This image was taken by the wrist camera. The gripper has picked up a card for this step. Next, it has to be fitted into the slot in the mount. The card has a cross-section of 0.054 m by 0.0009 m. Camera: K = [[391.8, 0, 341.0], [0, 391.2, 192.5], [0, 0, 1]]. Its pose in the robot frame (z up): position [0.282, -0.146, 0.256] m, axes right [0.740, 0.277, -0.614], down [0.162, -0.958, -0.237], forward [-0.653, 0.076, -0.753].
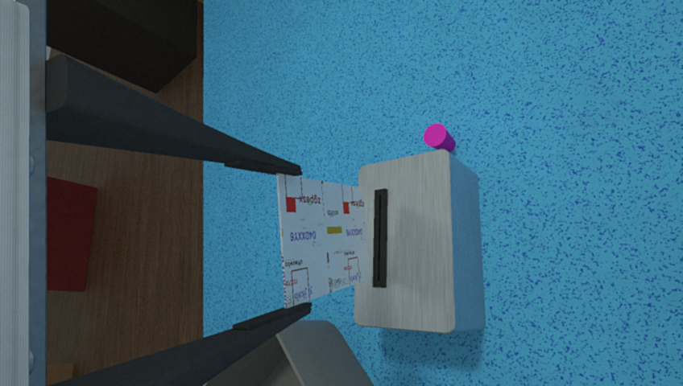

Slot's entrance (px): (379, 236)
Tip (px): (365, 232)
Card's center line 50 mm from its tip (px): (324, 236)
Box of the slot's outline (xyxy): [377, 196, 380, 279]
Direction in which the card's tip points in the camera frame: [0.45, 0.06, 0.89]
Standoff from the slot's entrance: 0.0152 m
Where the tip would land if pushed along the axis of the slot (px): (379, 236)
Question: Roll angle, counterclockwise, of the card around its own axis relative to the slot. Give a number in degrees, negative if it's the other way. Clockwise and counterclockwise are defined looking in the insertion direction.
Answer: 0.9
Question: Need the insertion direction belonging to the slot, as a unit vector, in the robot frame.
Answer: [0.00, 0.00, -1.00]
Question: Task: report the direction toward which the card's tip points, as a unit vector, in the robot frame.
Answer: [-0.24, 0.14, -0.96]
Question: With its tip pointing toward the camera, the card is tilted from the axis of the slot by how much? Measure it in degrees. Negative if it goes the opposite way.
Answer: -13.9
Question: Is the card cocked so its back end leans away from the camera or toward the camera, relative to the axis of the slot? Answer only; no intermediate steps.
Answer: Toward
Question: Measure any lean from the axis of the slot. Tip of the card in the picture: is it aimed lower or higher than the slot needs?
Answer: higher
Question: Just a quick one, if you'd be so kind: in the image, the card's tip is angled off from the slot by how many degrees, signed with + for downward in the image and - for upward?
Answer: -7.9°
